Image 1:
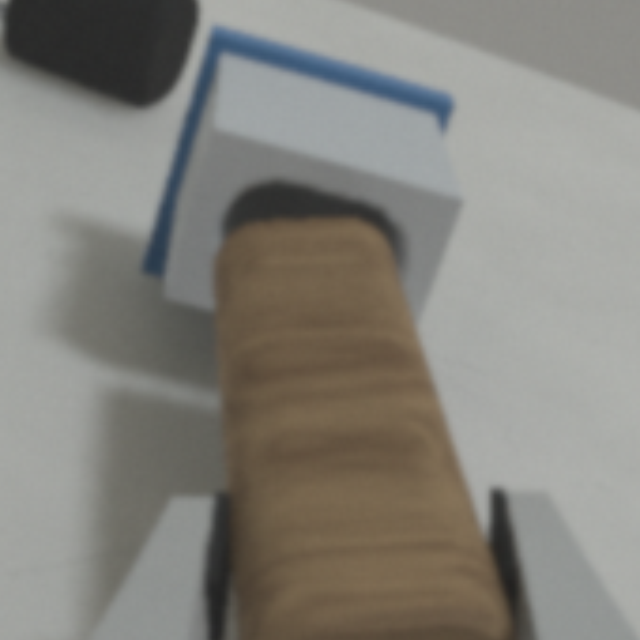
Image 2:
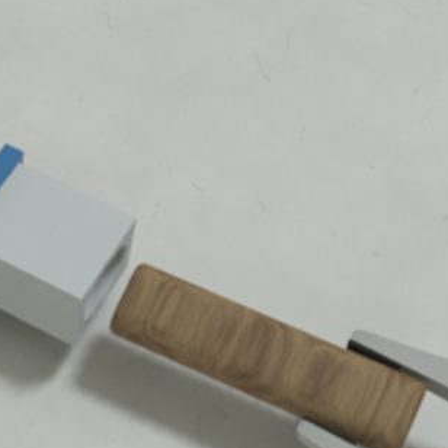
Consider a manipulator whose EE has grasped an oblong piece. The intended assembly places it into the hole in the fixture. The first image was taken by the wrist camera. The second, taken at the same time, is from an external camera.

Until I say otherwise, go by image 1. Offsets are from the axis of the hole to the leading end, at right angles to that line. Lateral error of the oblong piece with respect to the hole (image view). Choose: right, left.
Left
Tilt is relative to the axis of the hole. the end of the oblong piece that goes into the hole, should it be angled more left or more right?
right
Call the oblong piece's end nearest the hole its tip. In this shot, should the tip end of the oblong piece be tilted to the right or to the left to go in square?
It should be tilted to the right.
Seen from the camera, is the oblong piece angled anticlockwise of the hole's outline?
Yes
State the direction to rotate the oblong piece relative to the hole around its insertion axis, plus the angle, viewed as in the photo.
clockwise, 18.7°
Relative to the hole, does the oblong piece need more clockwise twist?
Yes.
